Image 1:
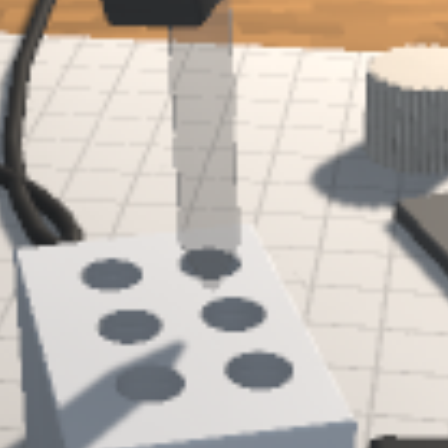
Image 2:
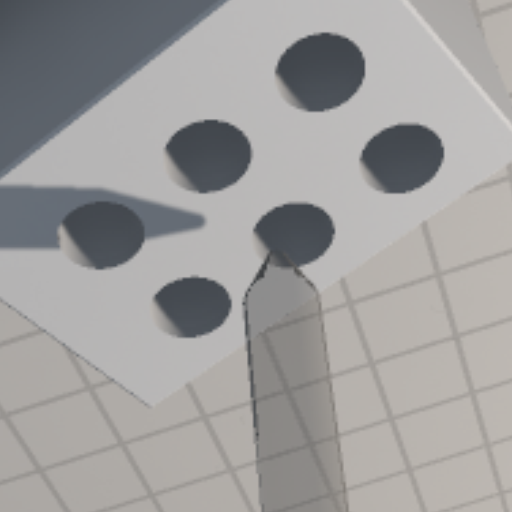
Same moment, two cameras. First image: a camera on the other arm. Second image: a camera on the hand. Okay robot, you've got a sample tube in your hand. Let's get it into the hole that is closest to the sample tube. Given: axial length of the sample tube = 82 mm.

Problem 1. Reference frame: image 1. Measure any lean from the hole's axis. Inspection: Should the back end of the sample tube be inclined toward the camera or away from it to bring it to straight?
The back end should be inclined 4° away from the camera.
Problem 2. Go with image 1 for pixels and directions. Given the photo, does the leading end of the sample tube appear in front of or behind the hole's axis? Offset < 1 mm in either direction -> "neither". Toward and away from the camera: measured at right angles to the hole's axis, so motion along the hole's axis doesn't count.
in front
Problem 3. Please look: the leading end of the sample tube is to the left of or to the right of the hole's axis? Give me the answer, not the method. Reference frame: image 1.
left
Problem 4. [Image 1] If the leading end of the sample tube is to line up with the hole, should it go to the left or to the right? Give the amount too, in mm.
4 mm right
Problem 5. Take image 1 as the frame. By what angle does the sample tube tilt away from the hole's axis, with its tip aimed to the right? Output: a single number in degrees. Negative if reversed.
2
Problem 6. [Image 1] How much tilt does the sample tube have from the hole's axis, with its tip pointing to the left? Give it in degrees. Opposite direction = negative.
-2
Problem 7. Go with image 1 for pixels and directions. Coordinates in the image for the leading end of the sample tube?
[211, 285]
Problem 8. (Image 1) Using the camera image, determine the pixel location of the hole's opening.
[233, 314]
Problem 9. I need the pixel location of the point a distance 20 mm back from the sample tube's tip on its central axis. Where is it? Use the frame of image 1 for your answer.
[206, 180]
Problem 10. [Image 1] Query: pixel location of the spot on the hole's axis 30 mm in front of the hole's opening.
[235, 150]
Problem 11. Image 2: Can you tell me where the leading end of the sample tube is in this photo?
[276, 257]
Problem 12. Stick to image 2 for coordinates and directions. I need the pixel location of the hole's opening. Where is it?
[293, 235]
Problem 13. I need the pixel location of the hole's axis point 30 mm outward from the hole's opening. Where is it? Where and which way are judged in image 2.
[335, 400]
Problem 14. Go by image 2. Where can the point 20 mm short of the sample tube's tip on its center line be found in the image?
[289, 368]
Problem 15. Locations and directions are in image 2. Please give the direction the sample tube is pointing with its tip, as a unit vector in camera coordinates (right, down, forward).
[-0.10, -0.75, 0.65]
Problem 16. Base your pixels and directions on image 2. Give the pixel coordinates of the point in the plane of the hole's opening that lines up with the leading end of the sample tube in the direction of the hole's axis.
[268, 223]
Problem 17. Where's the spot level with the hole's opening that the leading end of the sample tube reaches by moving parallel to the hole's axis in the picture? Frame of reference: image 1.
[211, 320]
